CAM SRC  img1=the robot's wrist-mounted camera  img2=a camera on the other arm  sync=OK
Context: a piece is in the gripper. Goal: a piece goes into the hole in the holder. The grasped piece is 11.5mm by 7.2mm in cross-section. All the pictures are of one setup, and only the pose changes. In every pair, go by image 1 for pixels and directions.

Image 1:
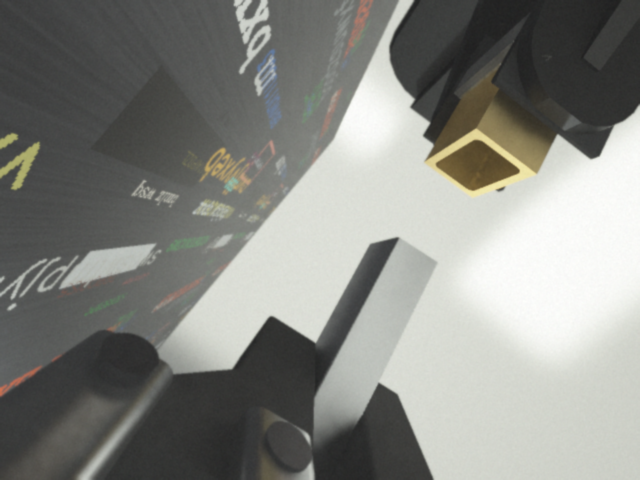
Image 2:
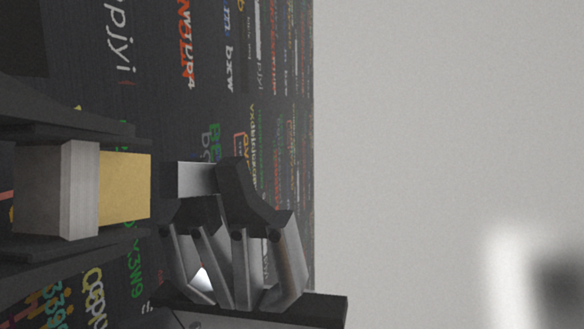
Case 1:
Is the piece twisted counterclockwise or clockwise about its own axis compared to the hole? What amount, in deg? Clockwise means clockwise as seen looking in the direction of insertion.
Clockwise, 1°
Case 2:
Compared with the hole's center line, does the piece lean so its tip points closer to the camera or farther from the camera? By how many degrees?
Closer, 1°
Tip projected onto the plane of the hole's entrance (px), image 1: x=455, y=158
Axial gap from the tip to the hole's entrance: 18.7 mm

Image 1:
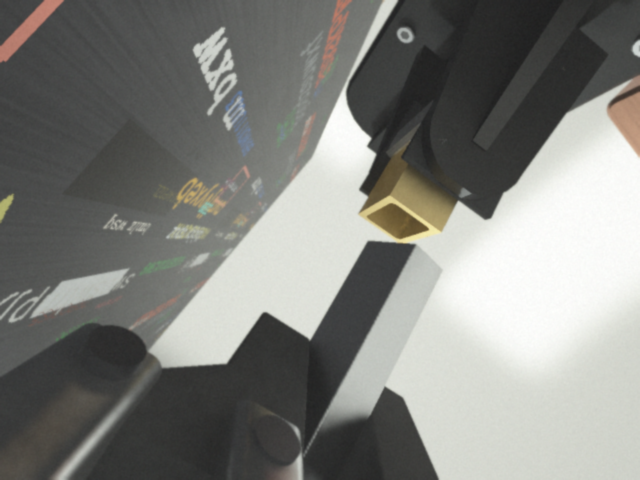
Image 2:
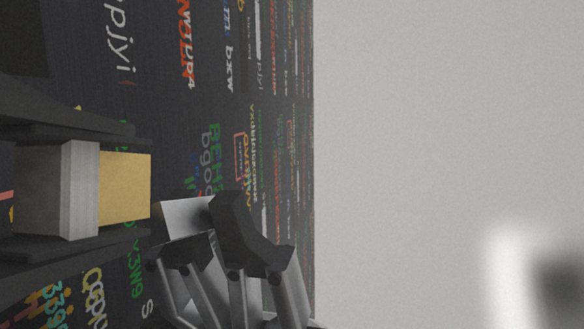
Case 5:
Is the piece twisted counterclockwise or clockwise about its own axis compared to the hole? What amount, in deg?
Clockwise, 19°
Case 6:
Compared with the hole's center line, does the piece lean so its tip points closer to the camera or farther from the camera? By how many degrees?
0°
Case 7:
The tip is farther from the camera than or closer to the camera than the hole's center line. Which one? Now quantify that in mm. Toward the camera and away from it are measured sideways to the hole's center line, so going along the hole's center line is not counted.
Closer, 10.4 mm
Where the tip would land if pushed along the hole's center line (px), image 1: x=427, y=211
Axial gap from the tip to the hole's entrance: 8.7 mm

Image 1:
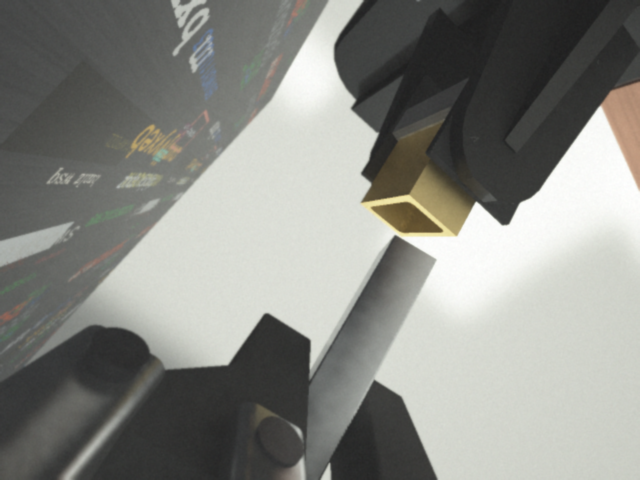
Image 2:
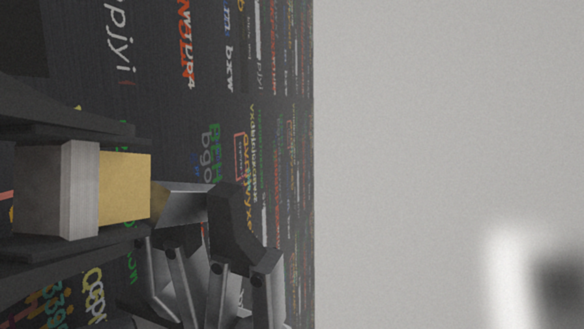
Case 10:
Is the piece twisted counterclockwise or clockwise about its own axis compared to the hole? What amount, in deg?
Counterclockwise, 24°
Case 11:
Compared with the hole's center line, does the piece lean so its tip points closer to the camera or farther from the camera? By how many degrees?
Farther, 4°
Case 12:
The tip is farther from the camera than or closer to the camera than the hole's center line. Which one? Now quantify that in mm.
Closer, 4.4 mm
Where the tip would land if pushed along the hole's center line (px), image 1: x=426, y=219
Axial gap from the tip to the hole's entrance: 7.2 mm

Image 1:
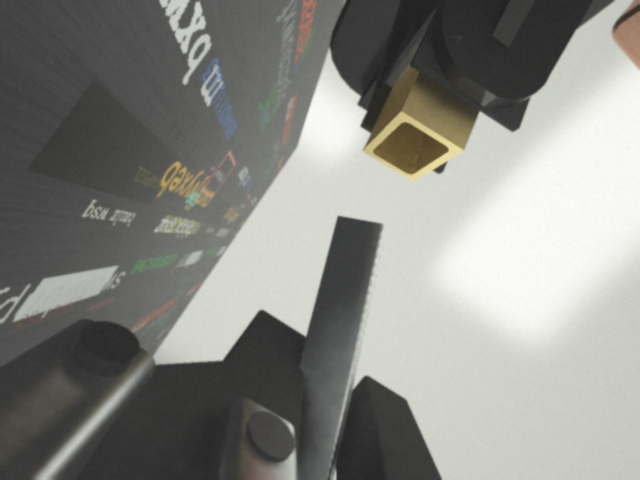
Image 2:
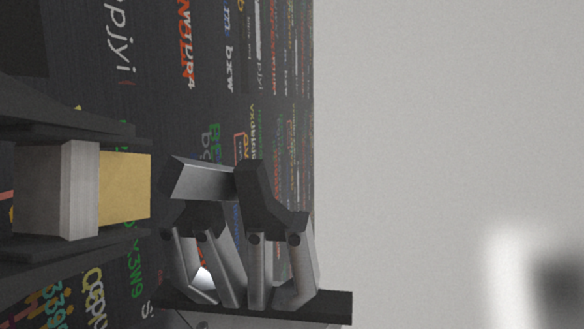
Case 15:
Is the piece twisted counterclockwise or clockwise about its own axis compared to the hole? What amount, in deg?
Counterclockwise, 25°
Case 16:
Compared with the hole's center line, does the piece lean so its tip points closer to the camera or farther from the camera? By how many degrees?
Farther, 3°
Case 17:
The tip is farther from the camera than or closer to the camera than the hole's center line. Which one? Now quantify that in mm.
Farther, 1.9 mm
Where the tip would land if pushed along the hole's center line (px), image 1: x=397, y=153
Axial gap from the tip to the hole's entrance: 16.2 mm

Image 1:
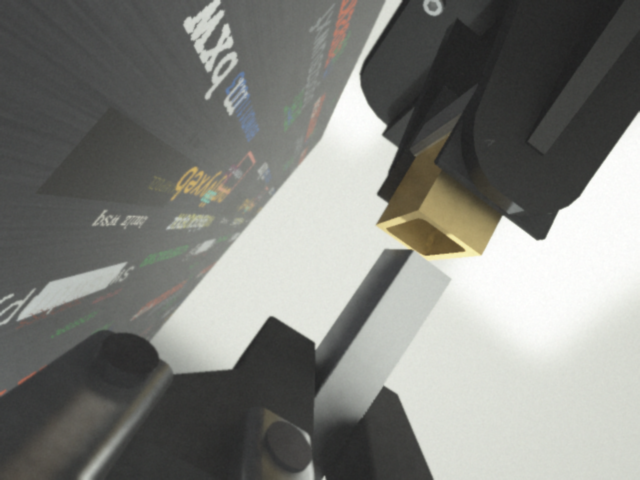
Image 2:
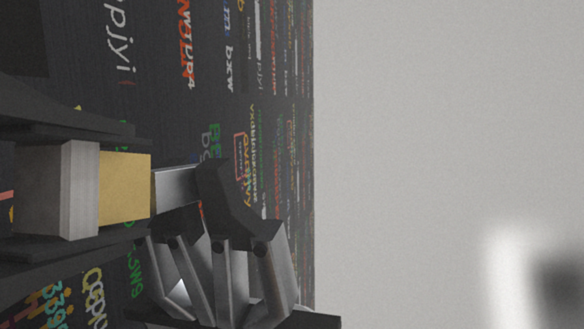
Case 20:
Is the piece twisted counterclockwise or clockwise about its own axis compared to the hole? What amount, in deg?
Counterclockwise, 1°
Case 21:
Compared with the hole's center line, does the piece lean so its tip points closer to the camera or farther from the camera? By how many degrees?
Closer, 5°
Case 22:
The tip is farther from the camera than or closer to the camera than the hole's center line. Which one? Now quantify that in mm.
Closer, 2.1 mm
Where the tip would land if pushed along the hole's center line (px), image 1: x=429, y=237
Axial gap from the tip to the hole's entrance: 4.6 mm

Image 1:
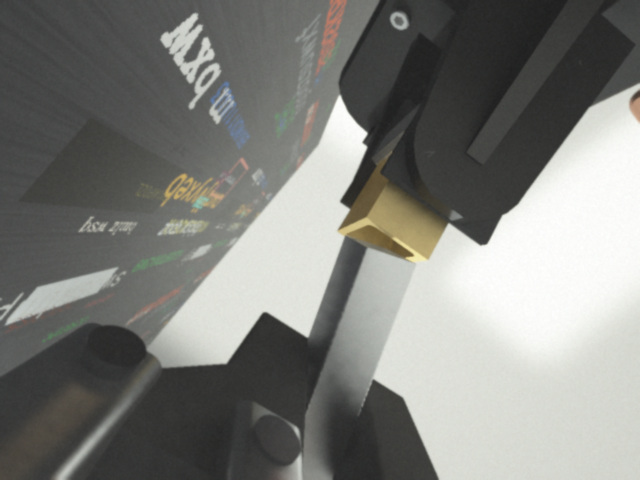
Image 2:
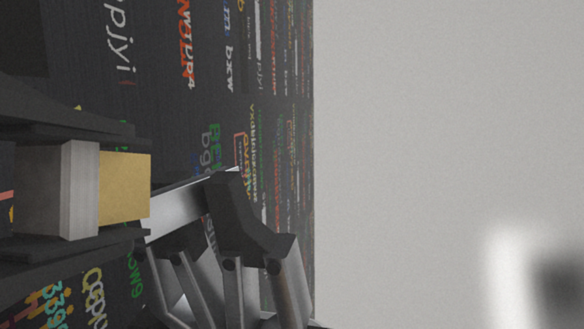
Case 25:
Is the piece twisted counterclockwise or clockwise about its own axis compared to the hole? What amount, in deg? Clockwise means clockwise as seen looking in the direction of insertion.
Clockwise, 2°
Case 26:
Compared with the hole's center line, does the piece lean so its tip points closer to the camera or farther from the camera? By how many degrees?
Closer, 19°
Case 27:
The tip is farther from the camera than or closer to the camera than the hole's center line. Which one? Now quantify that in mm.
Closer, 10.4 mm
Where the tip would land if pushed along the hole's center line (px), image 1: x=390, y=227
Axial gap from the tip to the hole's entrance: 3.5 mm
